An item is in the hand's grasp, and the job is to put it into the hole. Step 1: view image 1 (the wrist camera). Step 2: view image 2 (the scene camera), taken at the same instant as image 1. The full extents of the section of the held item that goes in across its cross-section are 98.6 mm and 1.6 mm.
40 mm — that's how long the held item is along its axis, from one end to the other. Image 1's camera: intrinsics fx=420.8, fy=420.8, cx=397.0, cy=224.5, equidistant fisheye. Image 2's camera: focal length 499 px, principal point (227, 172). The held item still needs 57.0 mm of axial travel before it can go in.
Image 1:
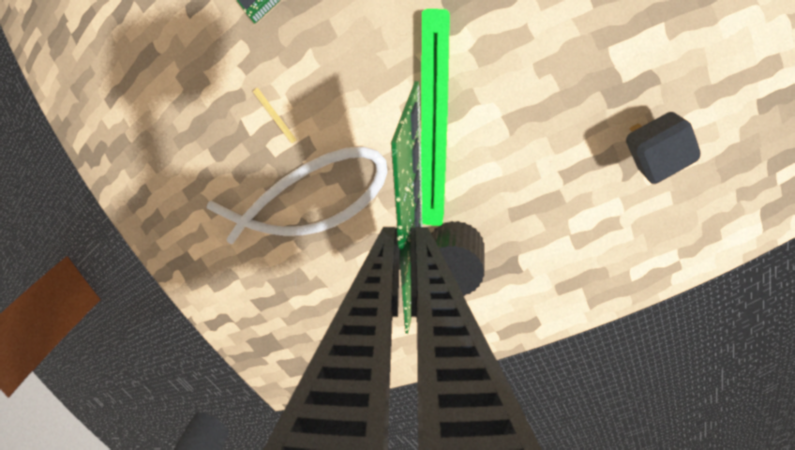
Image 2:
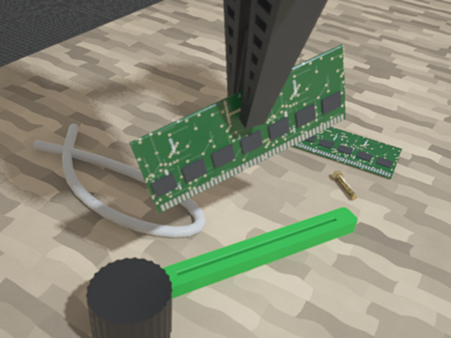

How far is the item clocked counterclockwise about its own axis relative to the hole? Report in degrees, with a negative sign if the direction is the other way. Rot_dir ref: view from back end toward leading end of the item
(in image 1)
-1
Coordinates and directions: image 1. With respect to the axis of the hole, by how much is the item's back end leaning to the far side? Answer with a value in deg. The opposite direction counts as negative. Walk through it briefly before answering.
Leading end at (419, 189)
30 mm back along its center line: (406, 241)
If it were straight, that would be at (408, 223)
The difference has a component of 19.2 px to the far side
At about 2.39 px/mm, that's 19.2 / 2.39 = 8.0 mm
Its back end leans asin(8.0 / 30) = 15° that way, so its leading end points to the near side
Final answer: 15
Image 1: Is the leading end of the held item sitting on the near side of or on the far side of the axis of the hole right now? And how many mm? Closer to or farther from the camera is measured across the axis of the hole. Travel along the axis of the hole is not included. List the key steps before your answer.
Image 1: leading end at (419, 189), hole at (433, 126)
Image 2: leading end at (256, 163), hole at (262, 244)
Let g be the gap along the axis, d the offset away from image 1's camera, and s the offset to the right in image 1
s ≈ 3.2 mm
In image 1 it looks 26.6 mm out along the axis: 0.28 g + 0.96 d - 0.02 s = 26.6
In image 2 it looks 35.3 mm out along the axis: 0.71 g - 0.26 d - 0.66 s = 35.3
Solving: g = 56.8 mm, d = 11.2 mm
Final answer: 11.2 mm to the far side
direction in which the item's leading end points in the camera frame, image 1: [0.20, -0.70, 0.69]
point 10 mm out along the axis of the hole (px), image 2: (265, 230)
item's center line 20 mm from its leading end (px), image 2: (249, 129)
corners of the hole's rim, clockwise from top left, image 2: (180, 270), (331, 218), (334, 220), (182, 273)
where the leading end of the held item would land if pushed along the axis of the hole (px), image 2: (244, 250)
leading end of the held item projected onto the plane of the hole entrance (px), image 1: (433, 146)
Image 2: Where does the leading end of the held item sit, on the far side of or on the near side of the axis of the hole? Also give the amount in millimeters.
6.9 mm to the near side
